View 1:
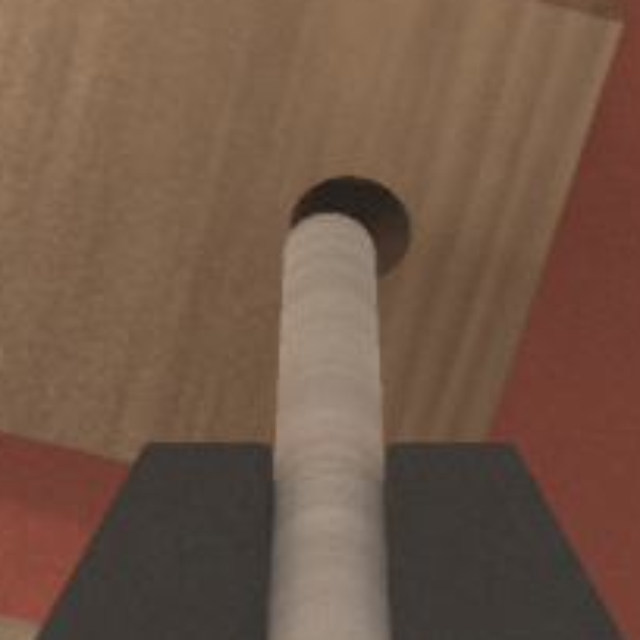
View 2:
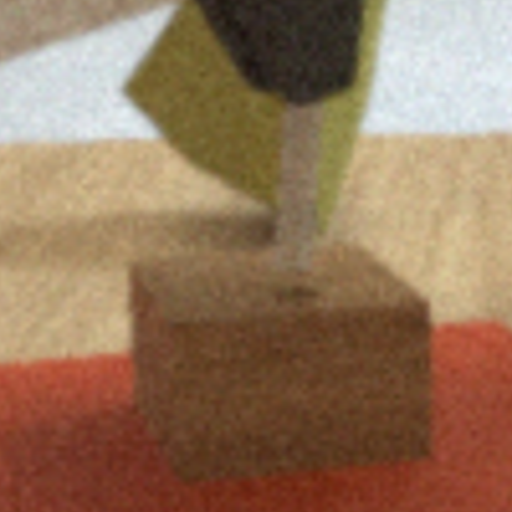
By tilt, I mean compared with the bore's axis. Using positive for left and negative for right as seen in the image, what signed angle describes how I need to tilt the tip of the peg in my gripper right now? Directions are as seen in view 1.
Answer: -3°

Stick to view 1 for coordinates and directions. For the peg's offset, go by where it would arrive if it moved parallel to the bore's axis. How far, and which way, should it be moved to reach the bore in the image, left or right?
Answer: 1.0 mm right

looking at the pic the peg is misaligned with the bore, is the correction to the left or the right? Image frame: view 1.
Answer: to the right

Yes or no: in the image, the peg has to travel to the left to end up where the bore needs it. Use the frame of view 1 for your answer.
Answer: No

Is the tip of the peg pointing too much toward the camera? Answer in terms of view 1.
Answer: No
